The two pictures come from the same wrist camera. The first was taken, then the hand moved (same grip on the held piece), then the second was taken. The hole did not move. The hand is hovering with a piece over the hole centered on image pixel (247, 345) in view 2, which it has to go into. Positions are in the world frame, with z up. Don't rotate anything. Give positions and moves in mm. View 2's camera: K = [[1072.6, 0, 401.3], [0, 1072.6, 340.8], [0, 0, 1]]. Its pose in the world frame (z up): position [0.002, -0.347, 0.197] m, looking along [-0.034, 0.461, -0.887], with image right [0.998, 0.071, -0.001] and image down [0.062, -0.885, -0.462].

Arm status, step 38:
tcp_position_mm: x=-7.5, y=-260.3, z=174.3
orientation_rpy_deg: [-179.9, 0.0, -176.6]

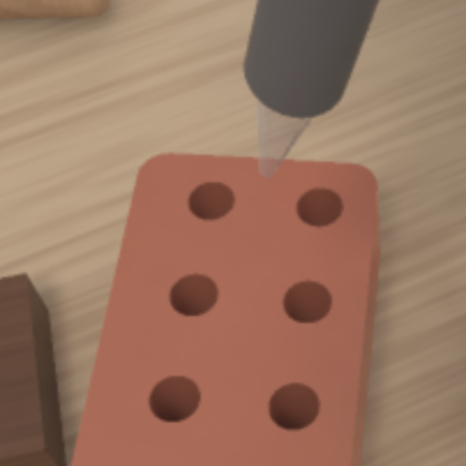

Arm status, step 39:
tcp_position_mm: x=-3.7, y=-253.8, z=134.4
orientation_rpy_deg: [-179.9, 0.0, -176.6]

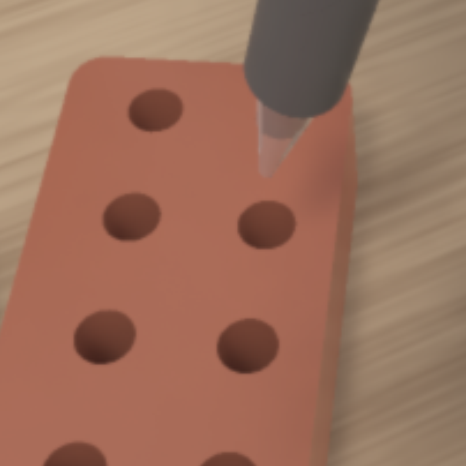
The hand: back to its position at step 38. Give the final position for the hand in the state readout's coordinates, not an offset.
x=-7.5, y=-260.3, z=174.3
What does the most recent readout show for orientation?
[-179.9, 0.0, -176.6]
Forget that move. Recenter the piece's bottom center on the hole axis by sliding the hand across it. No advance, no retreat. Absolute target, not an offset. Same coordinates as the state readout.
x=-8.7, y=-268.3, z=134.4
